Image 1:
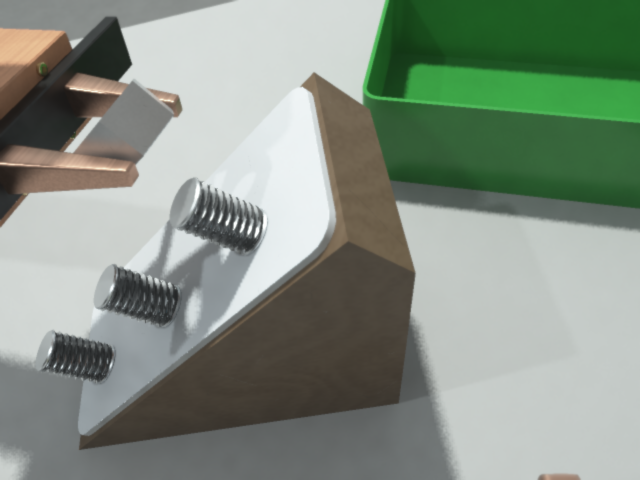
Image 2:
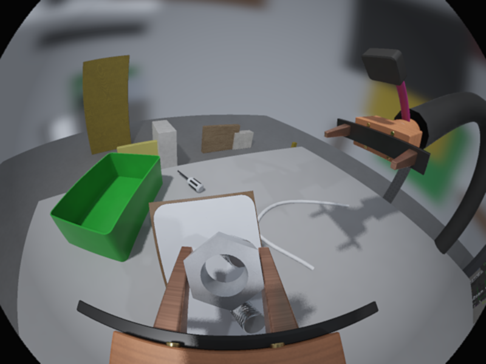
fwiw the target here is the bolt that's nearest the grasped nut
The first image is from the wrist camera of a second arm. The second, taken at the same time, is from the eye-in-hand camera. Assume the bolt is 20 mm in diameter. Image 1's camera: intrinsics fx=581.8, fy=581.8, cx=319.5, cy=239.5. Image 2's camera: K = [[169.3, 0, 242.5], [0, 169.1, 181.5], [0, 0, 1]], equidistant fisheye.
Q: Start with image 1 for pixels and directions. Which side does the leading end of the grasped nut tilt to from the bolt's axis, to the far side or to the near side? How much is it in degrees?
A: 12° to the near side

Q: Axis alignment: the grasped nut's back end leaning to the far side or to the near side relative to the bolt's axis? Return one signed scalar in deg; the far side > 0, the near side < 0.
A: 12

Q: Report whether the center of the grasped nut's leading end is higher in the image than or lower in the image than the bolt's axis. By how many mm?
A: 12.0 mm higher

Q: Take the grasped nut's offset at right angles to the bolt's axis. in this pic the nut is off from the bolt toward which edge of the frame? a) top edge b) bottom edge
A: a

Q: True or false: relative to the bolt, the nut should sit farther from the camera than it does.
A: False

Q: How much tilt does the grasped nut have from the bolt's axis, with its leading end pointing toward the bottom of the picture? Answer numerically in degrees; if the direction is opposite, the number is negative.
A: 14

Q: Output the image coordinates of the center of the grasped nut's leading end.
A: (144, 147)

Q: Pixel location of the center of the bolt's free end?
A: (182, 202)

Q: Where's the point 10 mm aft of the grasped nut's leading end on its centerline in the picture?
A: (120, 129)

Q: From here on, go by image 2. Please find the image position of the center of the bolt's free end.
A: (242, 254)

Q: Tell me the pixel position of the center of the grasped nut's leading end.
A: (225, 265)

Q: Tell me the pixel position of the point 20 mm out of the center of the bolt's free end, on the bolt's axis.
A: (256, 261)

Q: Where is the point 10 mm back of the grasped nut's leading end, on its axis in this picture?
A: (224, 271)

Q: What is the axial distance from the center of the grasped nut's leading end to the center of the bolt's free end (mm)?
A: 16.5

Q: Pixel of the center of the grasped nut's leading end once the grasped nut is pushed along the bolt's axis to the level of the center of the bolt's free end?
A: (217, 257)

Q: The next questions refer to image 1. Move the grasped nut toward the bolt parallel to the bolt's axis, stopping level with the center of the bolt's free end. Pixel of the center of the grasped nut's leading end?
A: (185, 167)

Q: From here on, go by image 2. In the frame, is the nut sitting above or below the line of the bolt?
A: Below

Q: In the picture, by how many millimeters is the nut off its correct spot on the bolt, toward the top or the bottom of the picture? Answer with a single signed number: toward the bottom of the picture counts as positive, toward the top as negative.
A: +1.2 mm
